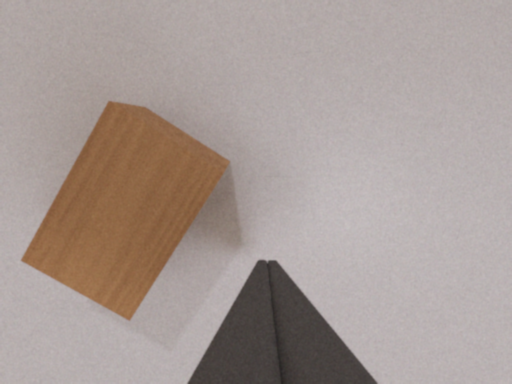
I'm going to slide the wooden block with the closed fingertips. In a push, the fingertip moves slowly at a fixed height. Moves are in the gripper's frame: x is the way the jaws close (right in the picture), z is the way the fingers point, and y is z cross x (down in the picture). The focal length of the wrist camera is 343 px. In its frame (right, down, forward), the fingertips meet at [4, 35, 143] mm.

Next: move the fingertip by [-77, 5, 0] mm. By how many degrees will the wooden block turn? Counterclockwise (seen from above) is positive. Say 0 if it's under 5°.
-37

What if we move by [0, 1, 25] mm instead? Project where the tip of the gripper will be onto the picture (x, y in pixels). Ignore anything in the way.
[264, 255]

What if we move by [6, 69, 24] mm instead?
[272, 380]
